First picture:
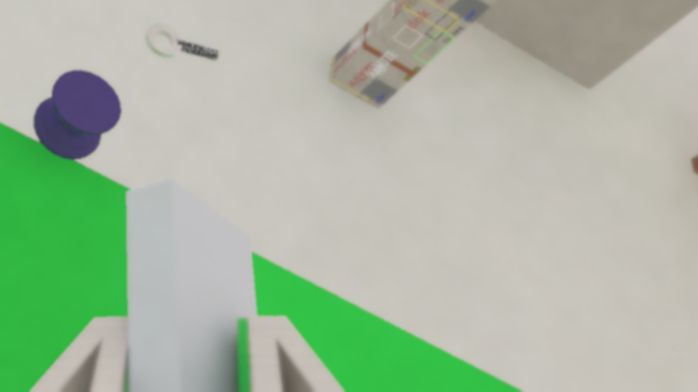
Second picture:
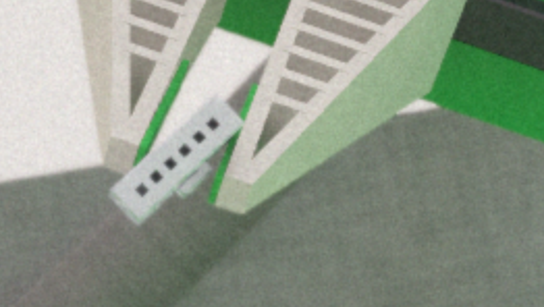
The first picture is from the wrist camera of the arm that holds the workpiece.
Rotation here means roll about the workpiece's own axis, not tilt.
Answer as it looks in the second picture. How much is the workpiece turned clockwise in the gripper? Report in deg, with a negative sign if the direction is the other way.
28
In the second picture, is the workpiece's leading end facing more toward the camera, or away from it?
Toward
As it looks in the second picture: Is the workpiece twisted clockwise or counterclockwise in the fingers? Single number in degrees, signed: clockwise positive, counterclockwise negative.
28
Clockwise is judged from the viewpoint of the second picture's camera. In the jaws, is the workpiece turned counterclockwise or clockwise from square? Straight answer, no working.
Clockwise
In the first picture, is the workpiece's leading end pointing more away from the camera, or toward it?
Away
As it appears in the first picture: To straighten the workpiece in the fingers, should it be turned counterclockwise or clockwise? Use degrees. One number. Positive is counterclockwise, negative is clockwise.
-28
